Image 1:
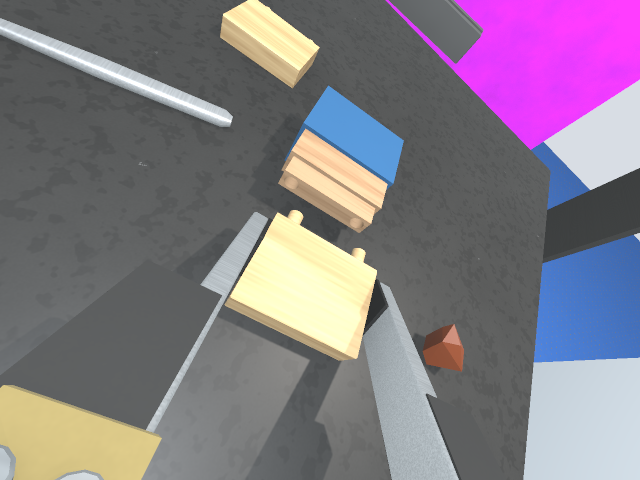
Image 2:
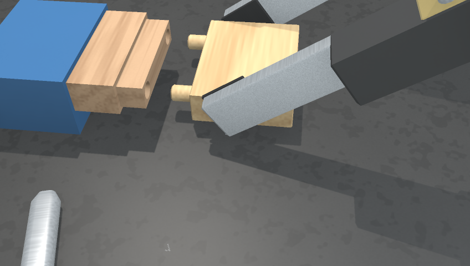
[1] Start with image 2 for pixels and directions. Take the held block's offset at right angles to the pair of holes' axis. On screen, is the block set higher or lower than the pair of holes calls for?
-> lower
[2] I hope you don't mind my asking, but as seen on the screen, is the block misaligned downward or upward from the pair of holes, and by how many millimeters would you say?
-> Downward, 1.1 mm
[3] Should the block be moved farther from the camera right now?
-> No
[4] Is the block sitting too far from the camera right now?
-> Yes
